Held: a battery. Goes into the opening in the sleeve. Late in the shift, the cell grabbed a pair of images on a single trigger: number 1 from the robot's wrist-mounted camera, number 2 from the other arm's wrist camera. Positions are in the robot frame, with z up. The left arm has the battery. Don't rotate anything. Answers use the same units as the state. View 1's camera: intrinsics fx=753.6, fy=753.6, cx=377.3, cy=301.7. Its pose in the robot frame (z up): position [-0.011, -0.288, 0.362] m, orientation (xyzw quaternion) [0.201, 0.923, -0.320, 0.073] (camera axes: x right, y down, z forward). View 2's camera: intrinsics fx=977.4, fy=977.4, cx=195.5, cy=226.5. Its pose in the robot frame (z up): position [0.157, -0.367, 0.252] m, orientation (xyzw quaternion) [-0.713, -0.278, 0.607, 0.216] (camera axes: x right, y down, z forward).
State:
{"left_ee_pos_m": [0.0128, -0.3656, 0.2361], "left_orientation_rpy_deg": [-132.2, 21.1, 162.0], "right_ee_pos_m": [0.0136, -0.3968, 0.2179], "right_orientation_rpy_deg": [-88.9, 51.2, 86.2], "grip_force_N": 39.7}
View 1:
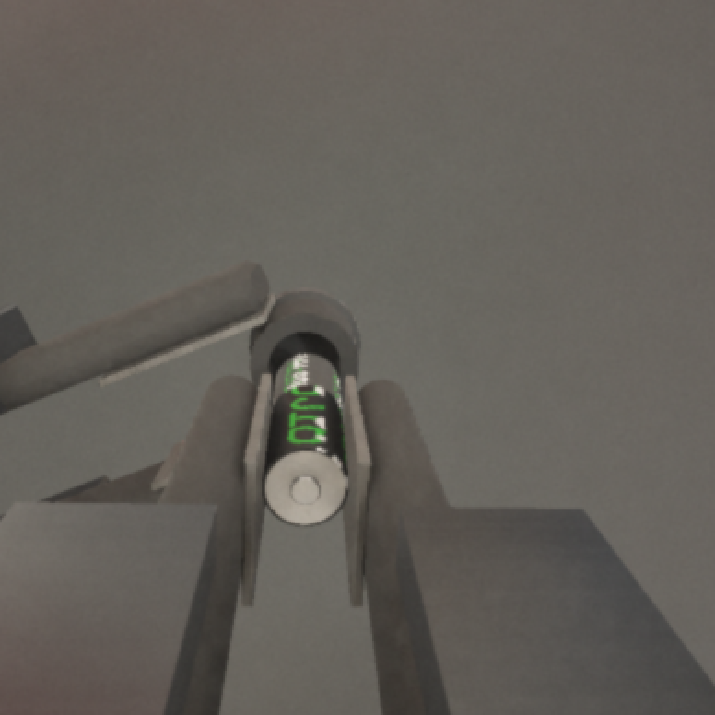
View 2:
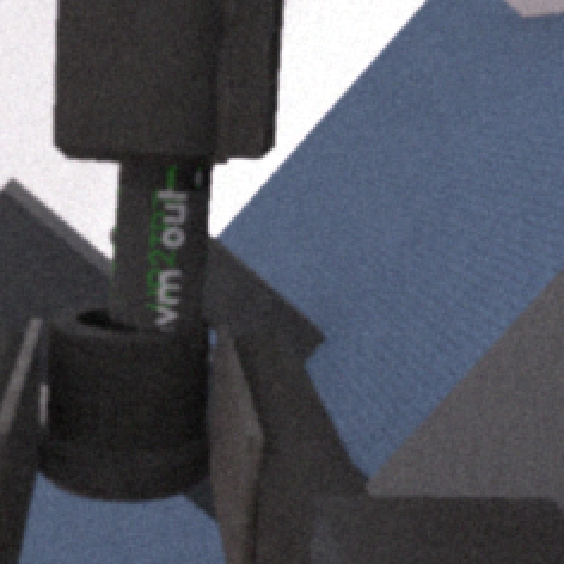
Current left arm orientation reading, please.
[-132.2, 21.1, 162.0]

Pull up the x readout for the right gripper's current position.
0.0136
